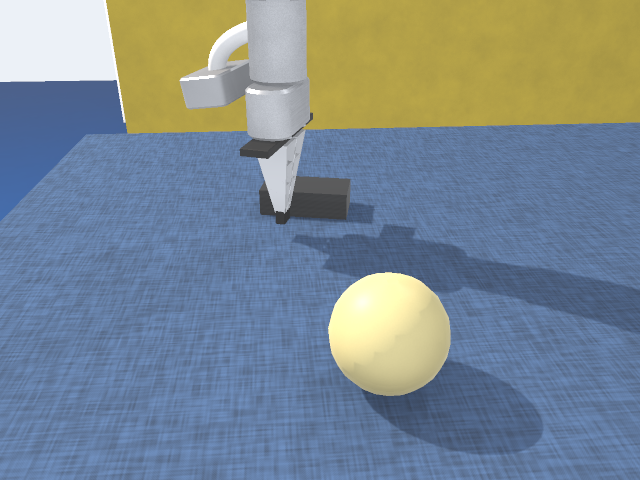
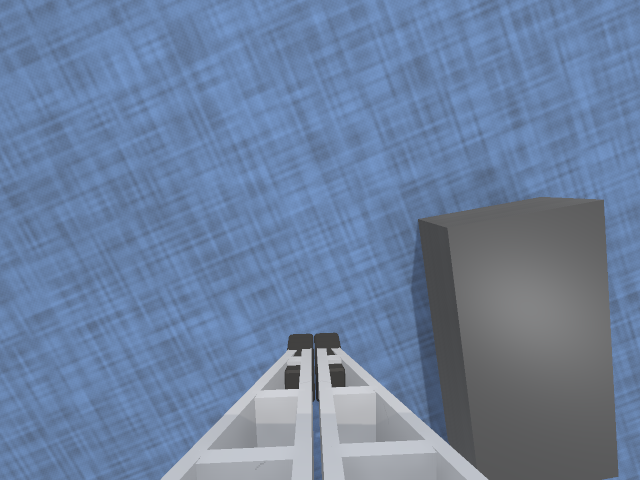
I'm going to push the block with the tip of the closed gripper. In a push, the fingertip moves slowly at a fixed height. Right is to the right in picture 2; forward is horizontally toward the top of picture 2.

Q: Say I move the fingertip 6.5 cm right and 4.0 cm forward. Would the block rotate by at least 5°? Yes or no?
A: Yes
